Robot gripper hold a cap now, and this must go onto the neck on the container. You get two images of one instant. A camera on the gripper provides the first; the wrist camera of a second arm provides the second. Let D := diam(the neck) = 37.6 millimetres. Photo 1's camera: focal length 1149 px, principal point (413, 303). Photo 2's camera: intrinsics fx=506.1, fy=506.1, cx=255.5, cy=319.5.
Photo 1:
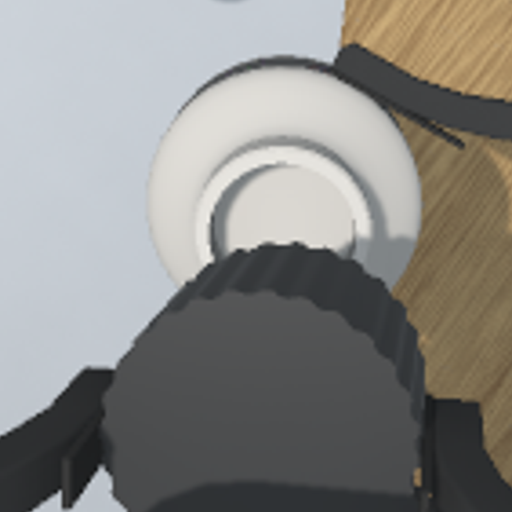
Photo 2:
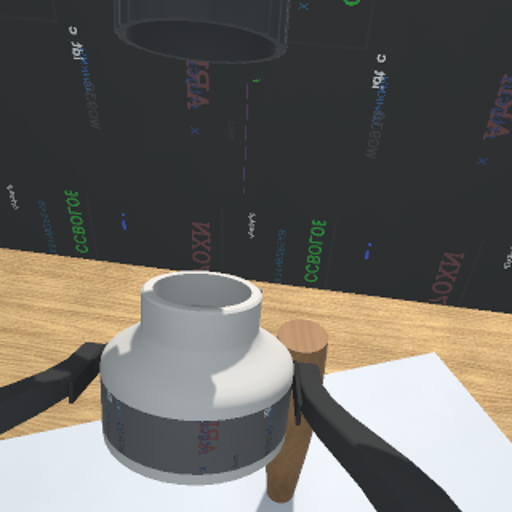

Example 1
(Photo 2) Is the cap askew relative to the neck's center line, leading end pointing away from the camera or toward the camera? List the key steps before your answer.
If it were straight, the cap would be seen about 95° from end-on
It's seen about 103° from end-on
Its rear end leans 103 - 95 = 8° away from the camera, so its leading end points toward the camera
So: toward
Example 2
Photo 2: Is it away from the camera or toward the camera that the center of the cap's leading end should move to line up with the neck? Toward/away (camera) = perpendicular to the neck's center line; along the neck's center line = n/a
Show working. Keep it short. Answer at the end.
Photo 2: leading end at (202, 44), neck at (202, 289)
Photo 1: leading end at (289, 376), neck at (283, 236)
Let g be the gap along the axis, d the offset away from photo 2's camera, and s the offset to the right in photo 2
s ≈ -3.0 mm
In photo 2 it looks 61.7 mm out along the axis: 0.94 g + 0.34 d = 61.7
In photo 1 it looks 2.8 mm across the axis (right is positive): -0.97 d + 0.26 s = 2.8
Solving: g = 67.0 mm, d = -3.7 mm
So: away
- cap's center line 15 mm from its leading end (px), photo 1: (274, 411)
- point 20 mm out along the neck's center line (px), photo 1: (280, 263)
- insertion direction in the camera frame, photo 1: [-0.08, -0.32, 0.94]
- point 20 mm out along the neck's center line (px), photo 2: (205, 225)
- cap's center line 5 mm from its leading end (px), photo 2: (203, 22)
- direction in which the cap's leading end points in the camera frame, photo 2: [-0.07, 0.96, 0.27]
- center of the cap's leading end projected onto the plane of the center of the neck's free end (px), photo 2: (192, 292)
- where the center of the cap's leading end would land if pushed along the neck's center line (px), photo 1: (294, 255)
